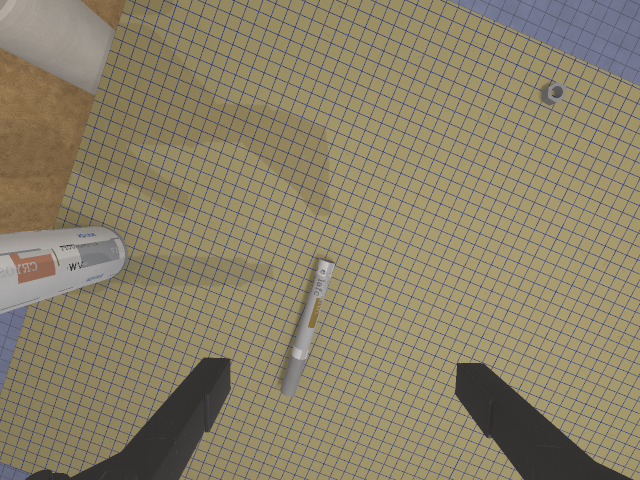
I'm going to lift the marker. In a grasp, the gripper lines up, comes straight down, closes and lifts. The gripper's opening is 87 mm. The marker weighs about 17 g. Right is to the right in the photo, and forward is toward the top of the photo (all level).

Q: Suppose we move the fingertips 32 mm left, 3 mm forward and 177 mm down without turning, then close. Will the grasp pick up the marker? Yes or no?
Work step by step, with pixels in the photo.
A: Open fingertips: (252, 270) and (341, 272)
Their height above the table: 6 mm
Way in: clear.
The fingers overlap it by 10 mm from their tips.
Width at the pads: 15 mm
Once gripped, the pads press on it head-on.
Weight: about 17 g
Center of mass: (307, 327), 58 mm horizontally from the middle of where it's gripped
The pads can hold that.
Answer: Yes
